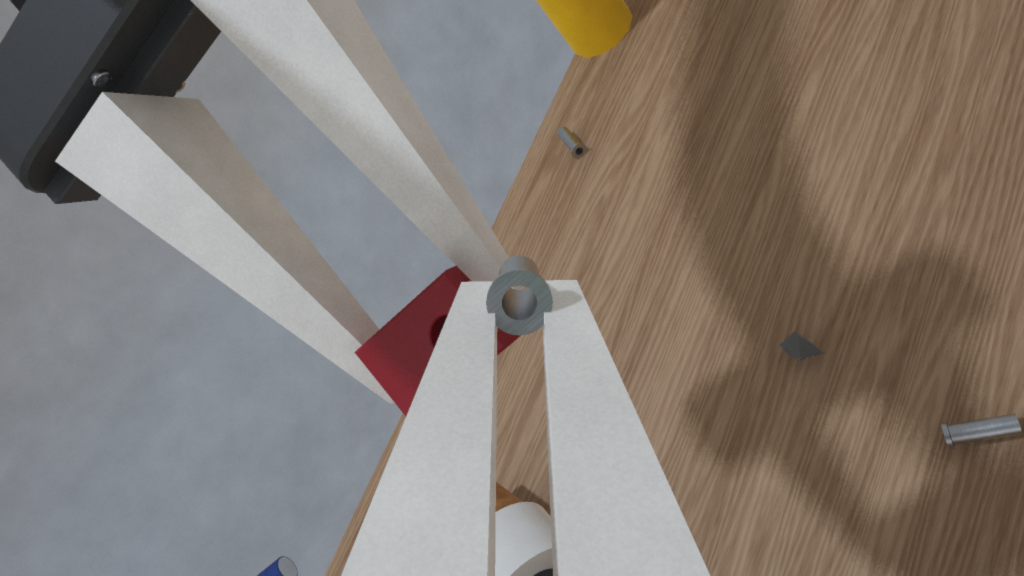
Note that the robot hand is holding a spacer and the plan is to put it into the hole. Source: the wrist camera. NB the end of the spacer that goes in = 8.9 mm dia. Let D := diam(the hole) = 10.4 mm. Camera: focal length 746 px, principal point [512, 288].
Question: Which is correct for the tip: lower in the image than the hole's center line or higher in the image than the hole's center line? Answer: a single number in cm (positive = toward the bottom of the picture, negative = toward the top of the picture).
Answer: -1.6

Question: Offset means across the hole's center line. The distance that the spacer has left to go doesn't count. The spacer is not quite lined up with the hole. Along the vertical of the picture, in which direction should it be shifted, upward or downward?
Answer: Downward

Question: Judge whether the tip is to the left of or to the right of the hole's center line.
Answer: Right

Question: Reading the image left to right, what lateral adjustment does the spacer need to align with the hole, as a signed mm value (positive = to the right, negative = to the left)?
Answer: -18 mm

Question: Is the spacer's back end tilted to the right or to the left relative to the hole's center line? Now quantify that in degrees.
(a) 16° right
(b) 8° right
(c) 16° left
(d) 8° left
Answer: a

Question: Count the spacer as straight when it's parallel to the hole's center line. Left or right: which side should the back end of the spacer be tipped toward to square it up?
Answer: Left

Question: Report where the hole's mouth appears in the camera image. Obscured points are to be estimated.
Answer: [450, 336]

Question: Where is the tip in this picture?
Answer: [518, 275]

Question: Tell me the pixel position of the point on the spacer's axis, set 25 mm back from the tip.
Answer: [519, 299]

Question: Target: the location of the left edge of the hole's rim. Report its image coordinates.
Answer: [430, 335]

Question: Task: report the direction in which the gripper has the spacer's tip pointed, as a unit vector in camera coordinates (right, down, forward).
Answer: [0.01, -0.19, 0.98]

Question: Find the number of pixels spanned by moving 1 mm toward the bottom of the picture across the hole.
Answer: 4.1

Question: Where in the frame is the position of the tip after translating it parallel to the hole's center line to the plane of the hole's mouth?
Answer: [525, 271]

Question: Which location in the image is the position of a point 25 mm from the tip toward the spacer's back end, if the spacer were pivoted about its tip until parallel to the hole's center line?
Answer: [480, 297]
